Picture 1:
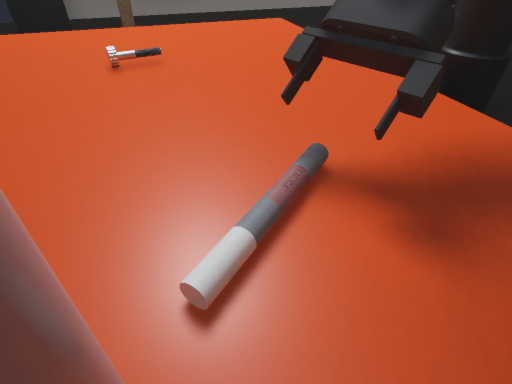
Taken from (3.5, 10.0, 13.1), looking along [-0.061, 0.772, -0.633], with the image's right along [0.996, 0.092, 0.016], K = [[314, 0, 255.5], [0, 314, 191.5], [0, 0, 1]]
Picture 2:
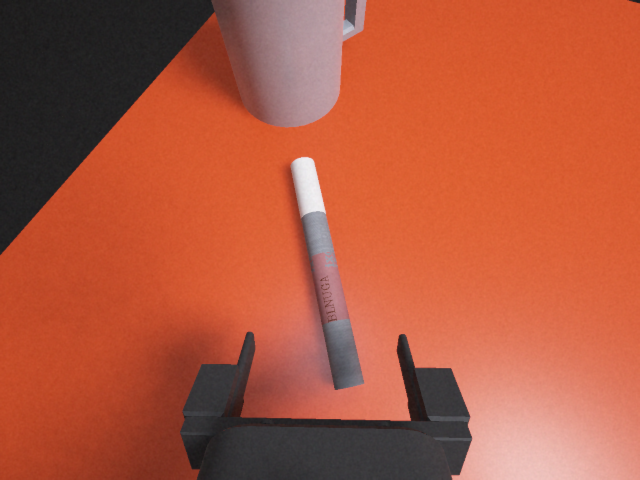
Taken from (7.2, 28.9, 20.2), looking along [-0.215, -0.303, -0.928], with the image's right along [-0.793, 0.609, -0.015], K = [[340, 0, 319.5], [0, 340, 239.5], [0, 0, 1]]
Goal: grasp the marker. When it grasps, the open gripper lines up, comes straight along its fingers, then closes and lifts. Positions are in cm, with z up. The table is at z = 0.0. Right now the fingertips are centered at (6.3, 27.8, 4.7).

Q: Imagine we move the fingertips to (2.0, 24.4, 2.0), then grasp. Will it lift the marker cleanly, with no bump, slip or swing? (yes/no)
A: no

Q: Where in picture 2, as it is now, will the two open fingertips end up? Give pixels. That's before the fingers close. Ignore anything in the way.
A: (294, 248) and (403, 249)
